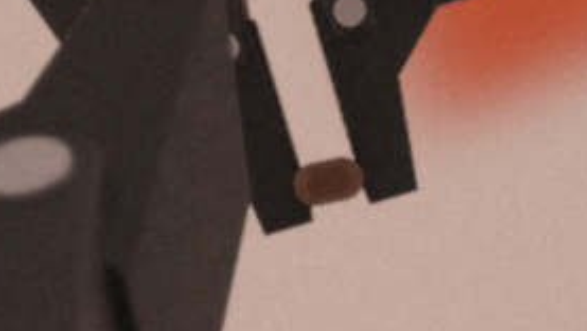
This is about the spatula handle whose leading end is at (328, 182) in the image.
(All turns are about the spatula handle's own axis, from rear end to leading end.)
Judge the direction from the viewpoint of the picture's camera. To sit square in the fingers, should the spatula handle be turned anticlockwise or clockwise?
Anticlockwise
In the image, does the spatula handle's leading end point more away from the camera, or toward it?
Toward
